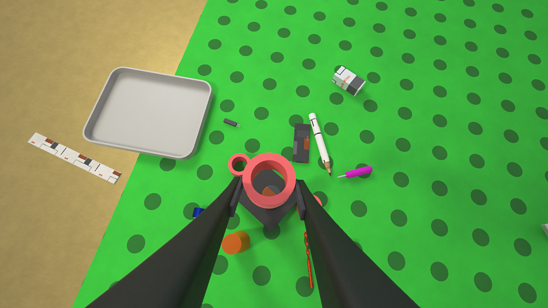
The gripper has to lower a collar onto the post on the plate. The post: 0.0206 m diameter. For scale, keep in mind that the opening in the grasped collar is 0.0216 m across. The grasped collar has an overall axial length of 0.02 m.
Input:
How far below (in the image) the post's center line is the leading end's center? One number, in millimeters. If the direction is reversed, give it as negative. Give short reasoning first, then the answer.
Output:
Leading end at [268, 184], post at [272, 194]
Gap along the axis ≈ 86.5 mm
Pushed straight on, it lands at [267, 201]
Its miss has a component of 6.9 px down in the image
Scale that way ≈ 0.99 px/mm
Offset = 6.9 / 0.99 = 7.0 mm
Answer: 7.0

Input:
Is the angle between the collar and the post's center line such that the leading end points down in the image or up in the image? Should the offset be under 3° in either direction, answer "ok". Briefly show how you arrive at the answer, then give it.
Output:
Leading end at [268, 184]
20 mm back along its center line: [269, 177]
If it were straight, that would be at [269, 177]
The difference has a component of 0.0 px up in the image
At about 1.68 px/mm, that's 0.0 / 1.68 = 0.0 mm
Its tail end leans asin(0.0 / 20) = 0° that way
Answer: ok
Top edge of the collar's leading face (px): [268, 162]
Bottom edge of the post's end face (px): [271, 203]
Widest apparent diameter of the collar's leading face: 47 px
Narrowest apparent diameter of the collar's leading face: 46 px
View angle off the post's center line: 9°
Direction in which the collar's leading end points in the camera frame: [-0.03, 0.32, 0.95]
